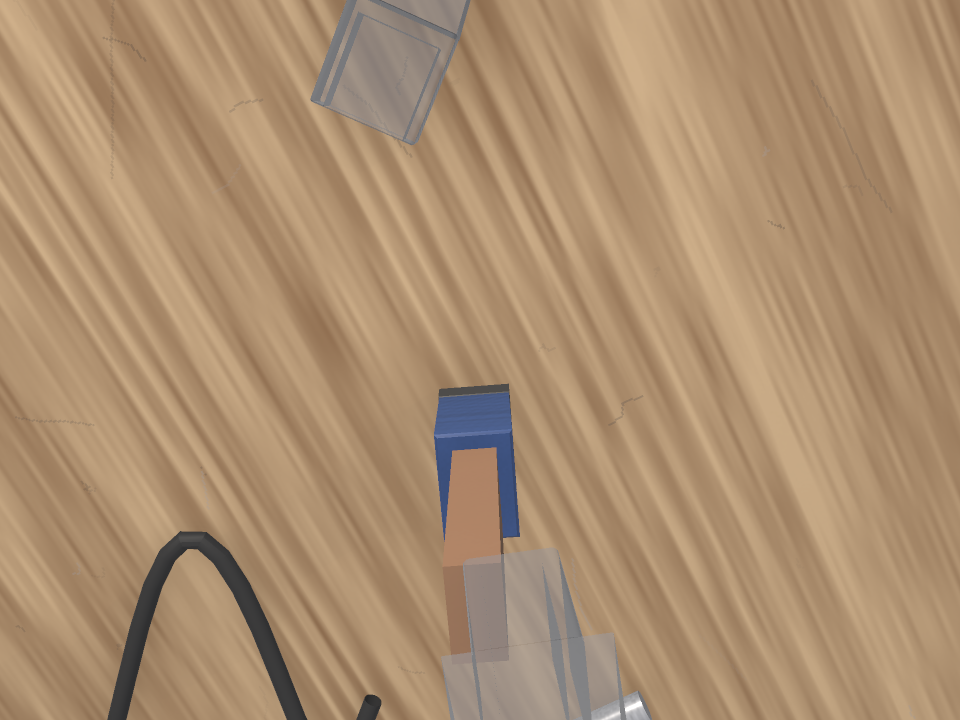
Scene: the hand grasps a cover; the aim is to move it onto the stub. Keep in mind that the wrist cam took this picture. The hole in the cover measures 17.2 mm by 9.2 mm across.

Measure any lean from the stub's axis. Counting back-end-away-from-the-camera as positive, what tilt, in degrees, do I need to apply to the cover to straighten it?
-3 degrees
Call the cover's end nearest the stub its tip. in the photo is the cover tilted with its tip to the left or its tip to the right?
left
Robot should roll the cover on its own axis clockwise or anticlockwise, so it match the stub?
clockwise
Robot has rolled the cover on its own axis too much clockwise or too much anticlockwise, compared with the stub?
anticlockwise
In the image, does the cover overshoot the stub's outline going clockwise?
No.
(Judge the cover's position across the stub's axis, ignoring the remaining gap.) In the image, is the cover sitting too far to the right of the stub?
Yes
